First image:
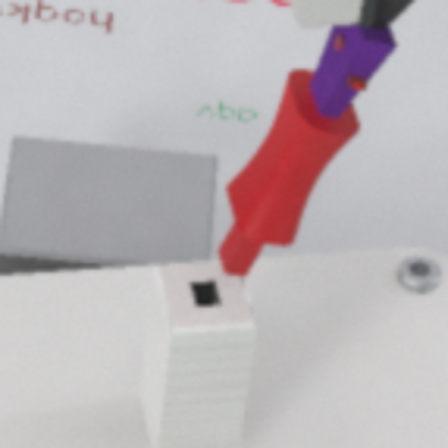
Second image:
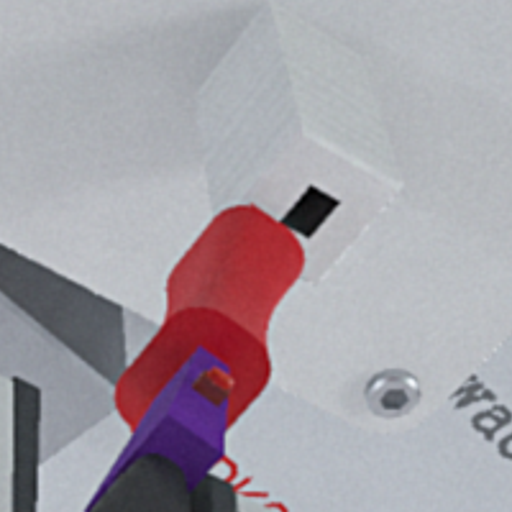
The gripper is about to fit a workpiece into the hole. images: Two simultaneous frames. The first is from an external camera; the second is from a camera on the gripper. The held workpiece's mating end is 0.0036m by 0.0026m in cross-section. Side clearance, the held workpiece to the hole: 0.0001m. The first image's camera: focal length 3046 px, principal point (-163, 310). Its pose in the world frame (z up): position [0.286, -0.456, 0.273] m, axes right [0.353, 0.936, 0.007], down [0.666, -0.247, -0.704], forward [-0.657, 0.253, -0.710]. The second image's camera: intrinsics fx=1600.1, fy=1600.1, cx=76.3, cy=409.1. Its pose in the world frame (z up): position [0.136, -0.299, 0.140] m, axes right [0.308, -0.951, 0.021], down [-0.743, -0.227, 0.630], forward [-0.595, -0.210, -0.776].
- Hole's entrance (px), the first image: (205, 293)
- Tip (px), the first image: (231, 264)
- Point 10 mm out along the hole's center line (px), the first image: (214, 226)
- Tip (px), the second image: (251, 230)
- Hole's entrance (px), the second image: (310, 212)
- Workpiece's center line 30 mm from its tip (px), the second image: (171, 433)
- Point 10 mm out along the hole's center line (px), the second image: (329, 291)
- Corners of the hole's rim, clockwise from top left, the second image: (310, 183), (342, 201), (309, 239), (278, 222)
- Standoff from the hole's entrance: 1.3 mm
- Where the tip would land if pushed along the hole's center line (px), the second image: (250, 220)
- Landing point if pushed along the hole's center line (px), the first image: (230, 273)
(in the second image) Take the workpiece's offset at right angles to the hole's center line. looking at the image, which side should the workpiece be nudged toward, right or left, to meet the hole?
right
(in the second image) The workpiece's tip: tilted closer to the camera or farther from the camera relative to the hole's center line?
Farther
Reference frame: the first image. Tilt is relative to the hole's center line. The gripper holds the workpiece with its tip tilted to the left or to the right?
The tip is tilted to the left.
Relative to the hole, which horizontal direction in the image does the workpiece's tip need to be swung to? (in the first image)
Right
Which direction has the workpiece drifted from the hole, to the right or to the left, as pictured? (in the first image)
It has drifted to the right.
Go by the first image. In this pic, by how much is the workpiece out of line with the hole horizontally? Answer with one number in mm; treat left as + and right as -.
-2.3 mm
